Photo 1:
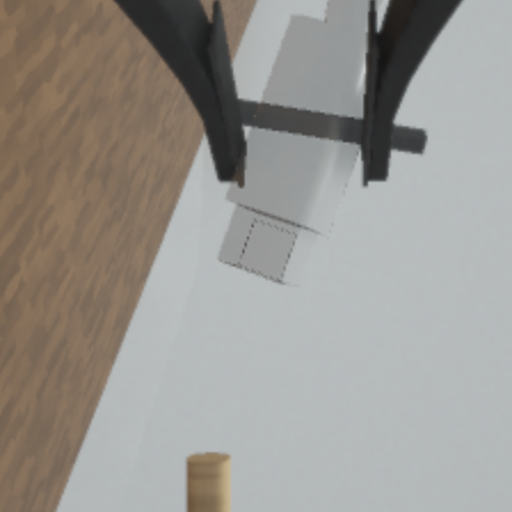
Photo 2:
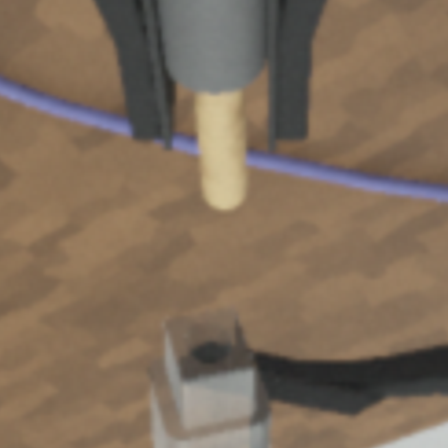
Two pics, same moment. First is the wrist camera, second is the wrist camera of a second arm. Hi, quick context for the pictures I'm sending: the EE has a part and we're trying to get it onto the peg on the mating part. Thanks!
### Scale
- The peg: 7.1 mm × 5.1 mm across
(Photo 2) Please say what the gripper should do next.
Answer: Swing the part's back end 4° right and 19° to the far side, pivoting on its leading end. Turn it 16° counterclockwise, as seen from its back end. Move the part 0.004 m right and 0.007 m to the far side. Then push it straight on.
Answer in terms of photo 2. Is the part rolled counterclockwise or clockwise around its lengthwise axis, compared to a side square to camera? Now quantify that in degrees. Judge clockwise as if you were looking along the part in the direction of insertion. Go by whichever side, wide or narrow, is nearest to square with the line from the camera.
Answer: Clockwise, 13°
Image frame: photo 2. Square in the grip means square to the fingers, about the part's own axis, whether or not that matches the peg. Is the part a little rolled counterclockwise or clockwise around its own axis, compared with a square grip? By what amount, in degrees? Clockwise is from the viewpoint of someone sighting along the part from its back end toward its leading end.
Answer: Clockwise, 16°
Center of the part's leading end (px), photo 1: (258,274)
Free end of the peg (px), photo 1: (208,457)
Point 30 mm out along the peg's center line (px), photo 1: (208,267)
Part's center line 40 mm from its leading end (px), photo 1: (339,48)
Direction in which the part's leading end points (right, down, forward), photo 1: [-0.33, 0.94, -0.07]
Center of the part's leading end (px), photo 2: (208,342)
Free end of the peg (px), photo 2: (225,182)
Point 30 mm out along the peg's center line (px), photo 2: (232,294)
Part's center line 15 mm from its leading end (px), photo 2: (209,414)
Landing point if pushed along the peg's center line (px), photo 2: (197,240)
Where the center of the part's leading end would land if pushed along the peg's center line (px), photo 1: (258,451)
